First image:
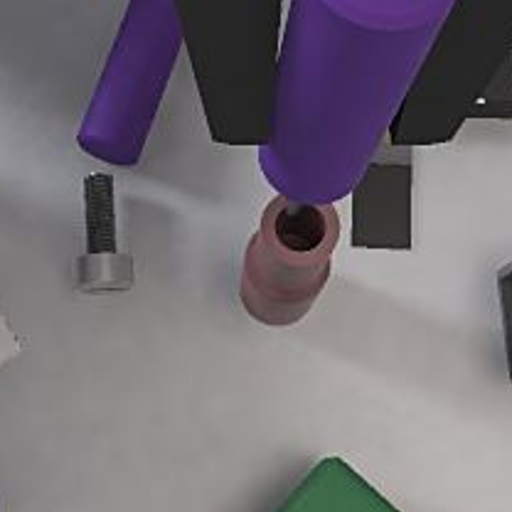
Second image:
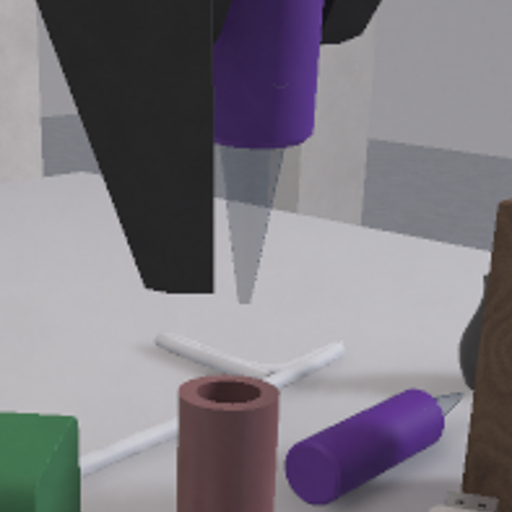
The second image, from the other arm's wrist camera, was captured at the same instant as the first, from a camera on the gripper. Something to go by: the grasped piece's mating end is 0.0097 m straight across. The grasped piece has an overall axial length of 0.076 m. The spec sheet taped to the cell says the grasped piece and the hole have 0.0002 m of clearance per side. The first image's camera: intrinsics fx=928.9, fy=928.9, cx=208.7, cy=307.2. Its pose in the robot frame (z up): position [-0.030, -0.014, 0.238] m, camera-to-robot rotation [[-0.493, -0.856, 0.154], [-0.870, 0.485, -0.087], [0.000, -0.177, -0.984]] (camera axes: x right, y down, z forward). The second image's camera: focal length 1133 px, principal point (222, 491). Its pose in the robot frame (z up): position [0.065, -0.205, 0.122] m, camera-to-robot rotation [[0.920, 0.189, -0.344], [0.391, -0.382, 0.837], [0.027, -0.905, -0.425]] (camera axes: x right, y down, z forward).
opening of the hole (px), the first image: (300, 226)
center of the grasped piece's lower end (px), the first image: (291, 210)
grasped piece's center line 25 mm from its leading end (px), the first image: (312, 155)
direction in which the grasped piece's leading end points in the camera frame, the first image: [-0.04, 0.25, 0.97]
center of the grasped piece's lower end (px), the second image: (244, 301)
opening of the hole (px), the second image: (229, 391)
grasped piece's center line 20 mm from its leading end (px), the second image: (250, 167)
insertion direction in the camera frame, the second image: [-0.03, 0.90, 0.43]
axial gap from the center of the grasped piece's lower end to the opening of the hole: 13.6 mm
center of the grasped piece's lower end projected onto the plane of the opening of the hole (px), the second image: (241, 387)
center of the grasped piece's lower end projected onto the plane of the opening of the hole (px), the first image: (285, 230)
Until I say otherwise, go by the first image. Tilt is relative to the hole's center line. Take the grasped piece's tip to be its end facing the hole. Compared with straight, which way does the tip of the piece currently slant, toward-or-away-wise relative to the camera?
Toward the camera
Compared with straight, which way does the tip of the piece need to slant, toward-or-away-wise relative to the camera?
Away from the camera
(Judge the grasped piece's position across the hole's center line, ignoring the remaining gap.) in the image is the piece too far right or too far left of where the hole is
too far left
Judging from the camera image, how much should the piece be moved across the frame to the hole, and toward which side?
2.5 mm toward the right
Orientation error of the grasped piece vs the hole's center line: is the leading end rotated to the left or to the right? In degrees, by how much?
1 degree left
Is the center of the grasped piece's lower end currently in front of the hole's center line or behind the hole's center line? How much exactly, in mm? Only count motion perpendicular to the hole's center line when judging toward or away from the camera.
1.6 mm in front
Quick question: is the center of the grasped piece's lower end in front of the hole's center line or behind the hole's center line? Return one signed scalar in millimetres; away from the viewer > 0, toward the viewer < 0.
-1.6
